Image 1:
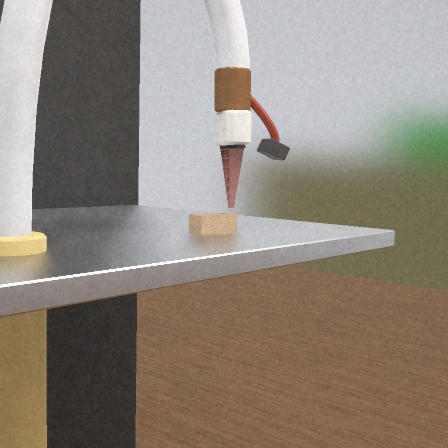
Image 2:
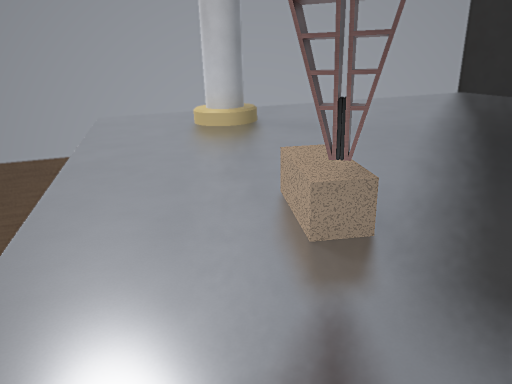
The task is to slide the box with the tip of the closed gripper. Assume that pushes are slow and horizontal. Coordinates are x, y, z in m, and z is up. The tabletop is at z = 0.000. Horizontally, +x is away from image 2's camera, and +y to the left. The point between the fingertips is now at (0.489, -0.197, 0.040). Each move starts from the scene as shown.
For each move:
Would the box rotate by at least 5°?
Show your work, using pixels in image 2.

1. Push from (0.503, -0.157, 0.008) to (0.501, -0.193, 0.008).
Center of mass: (321, 185)
Path: (255, 214) to (326, 213)
Looking along the push, its line passes 0.023 m right of the center of mass.
Pushing on the right turns it counterclockwise.
Answer: Yes.

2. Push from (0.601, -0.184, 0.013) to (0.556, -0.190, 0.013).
Center of mass: (321, 185)
Path: (291, 155) to (306, 173)
The line of the push goes through the center of mass.
That leaves almost no lever to turn it.
Answer: No.

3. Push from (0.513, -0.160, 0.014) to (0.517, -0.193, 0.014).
Center of mass: (321, 185)
Path: (261, 196) to (320, 191)
Looking along the push, its line passes 0.007 m right of the center of mass.
Pushing on the right turns it counterclockwise.
Answer: Yes.

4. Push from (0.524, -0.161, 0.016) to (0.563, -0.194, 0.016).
Center of mass: (321, 185)
Path: (262, 186) to (312, 166)
Looking along the push, its line passes 0.025 m left of the center of mass.
Pushing on the left turns it clockwise.
Answer: Yes.

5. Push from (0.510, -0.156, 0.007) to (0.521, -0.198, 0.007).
Center of mass: (321, 185)
Path: (254, 210) to (328, 201)
Looking along the push, its line passes 0.005 m right of the center of mass.
Pushing on the right turns it counterclockwise.
Answer: Yes.

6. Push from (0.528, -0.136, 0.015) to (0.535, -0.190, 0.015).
Center of mass: (321, 185)
Path: (219, 186) to (311, 179)
Looking along the push, its line passes 0.011 m left of the center of mass.
Pushing on the left turns it clockwise.
Answer: Yes.
